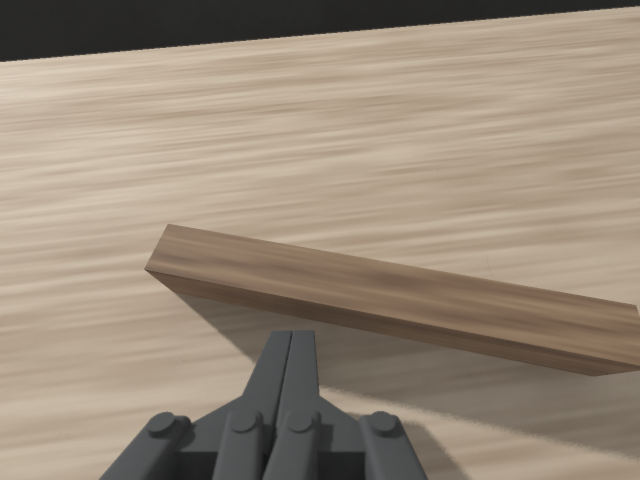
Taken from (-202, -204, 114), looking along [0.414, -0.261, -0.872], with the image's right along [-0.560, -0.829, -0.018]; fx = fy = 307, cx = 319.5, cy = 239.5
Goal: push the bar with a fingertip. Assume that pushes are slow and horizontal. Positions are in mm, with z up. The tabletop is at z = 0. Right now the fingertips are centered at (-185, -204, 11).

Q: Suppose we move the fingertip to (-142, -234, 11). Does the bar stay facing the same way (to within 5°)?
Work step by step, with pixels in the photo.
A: The push goes from (293, 362) to (302, 221).
In the photo, it goes mostly up.
The center of mass is at (374, 297).
The push's line passes left of the center of mass.
Pushing up, left of the center of mass, turns it clockwise.
Answer: No
